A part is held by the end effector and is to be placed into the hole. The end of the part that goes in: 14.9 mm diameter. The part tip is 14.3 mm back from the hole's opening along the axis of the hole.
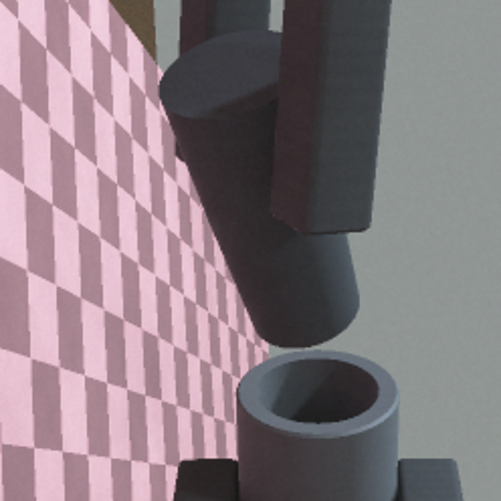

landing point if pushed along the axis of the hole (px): (306, 409)
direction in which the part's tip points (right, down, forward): [0.22, 0.73, 0.65]
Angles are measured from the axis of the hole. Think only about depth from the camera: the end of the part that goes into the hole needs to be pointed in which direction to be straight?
Toward the camera
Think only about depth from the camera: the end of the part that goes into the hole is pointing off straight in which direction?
Away from the camera
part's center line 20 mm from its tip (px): (265, 179)
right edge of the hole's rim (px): (379, 389)
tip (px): (305, 309)
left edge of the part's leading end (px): (252, 317)
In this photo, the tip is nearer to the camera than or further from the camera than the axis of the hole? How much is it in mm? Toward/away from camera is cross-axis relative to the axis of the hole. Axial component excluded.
nearer, 4.7 mm
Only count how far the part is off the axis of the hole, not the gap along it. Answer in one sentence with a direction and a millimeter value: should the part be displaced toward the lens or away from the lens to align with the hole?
It should be displaced 4.7 mm away from the lens.
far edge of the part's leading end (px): (302, 273)
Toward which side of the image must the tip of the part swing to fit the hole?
Left
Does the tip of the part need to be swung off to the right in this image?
No.
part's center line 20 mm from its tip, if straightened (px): (304, 153)
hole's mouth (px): (317, 389)
